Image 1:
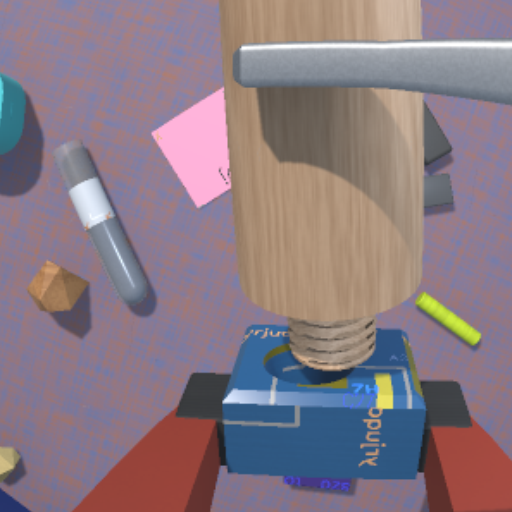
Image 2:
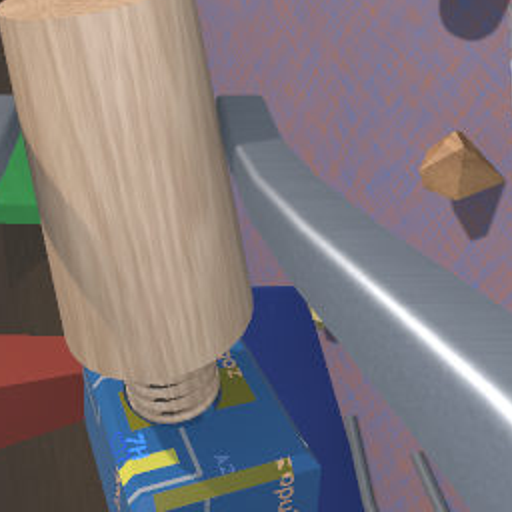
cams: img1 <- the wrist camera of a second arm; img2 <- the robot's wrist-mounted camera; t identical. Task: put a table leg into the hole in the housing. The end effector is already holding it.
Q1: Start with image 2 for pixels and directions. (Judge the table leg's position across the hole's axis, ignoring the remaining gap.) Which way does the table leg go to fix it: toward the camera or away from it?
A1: Away from the camera, 4.4 mm.

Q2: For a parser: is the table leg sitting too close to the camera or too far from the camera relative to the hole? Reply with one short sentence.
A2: It is too close to the camera.

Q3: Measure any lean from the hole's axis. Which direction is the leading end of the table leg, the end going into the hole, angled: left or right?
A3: right

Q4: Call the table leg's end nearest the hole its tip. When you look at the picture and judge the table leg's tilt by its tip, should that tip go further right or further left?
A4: The tip should go further left.

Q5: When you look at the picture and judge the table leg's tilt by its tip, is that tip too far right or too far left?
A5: The tip is too far right.
